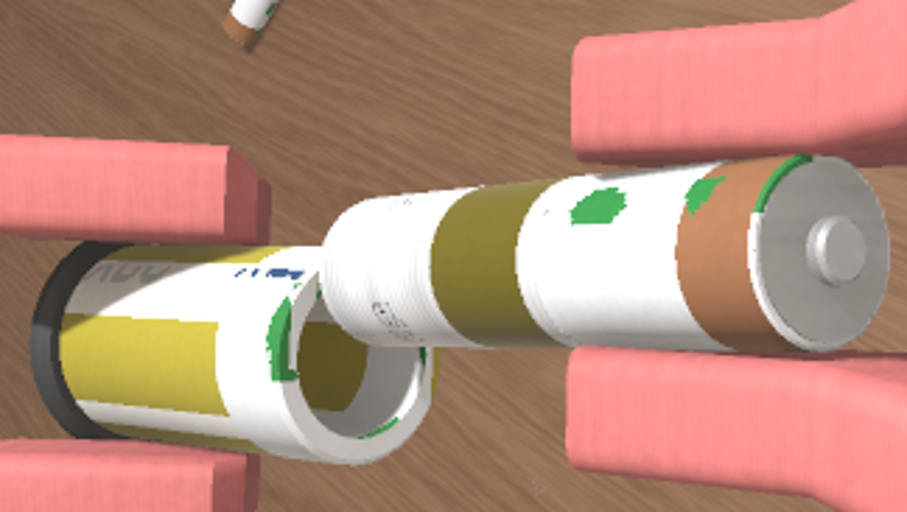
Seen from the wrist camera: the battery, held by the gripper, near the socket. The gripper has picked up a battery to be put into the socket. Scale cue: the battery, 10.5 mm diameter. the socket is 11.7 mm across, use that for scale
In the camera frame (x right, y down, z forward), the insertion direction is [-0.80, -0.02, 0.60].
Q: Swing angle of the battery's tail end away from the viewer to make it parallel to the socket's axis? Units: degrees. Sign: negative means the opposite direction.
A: 10

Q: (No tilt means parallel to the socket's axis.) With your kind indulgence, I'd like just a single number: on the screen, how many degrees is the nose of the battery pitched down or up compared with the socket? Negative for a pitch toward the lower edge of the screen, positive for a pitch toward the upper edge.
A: -2°

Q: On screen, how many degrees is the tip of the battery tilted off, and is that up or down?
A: 2°, down

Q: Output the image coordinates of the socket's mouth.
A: [364, 356]

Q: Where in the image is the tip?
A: [383, 272]

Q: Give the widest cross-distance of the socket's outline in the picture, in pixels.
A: 165 px

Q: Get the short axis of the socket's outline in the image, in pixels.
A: 128 px

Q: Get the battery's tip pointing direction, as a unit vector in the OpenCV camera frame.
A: [-0.68, 0.03, 0.73]

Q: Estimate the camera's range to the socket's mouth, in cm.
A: 12.5 cm

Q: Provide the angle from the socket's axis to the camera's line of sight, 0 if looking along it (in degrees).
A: 40°

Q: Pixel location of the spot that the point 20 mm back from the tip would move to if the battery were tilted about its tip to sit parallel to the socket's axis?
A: [593, 277]

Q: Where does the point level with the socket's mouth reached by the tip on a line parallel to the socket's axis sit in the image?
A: [374, 271]

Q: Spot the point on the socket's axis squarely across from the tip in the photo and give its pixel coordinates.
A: [373, 356]
